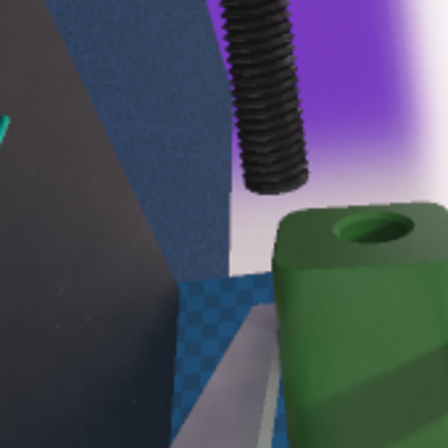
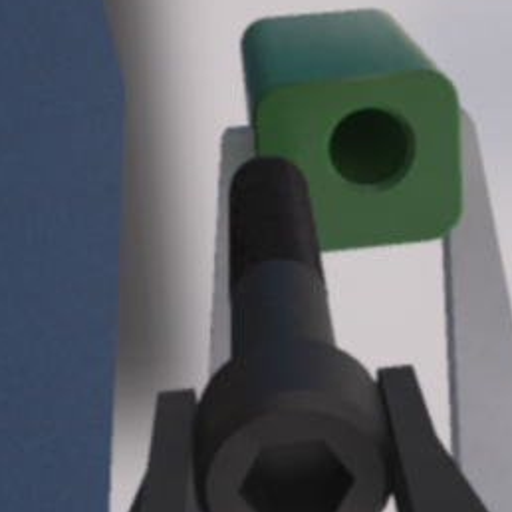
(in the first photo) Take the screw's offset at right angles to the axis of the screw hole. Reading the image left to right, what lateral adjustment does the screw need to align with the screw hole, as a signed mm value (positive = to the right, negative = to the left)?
+16.6 mm
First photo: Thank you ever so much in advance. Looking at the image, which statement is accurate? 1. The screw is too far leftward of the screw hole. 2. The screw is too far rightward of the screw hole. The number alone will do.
1
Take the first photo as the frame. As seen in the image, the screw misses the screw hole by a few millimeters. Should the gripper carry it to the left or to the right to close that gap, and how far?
To the right, 16.6 mm
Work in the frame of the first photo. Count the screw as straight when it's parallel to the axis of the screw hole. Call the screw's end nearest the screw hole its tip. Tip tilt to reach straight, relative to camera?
4° toward the camera.
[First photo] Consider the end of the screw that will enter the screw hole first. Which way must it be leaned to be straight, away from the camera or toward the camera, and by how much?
Toward the camera, 4°
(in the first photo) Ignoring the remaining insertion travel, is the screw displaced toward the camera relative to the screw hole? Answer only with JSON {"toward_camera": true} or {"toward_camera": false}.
{"toward_camera": true}
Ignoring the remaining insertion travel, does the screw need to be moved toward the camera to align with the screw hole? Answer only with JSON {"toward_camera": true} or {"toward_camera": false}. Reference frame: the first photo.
{"toward_camera": false}
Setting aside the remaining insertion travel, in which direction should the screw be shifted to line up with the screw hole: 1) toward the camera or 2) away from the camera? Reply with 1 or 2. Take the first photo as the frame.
2
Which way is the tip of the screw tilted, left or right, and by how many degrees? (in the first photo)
Right, 2 degrees
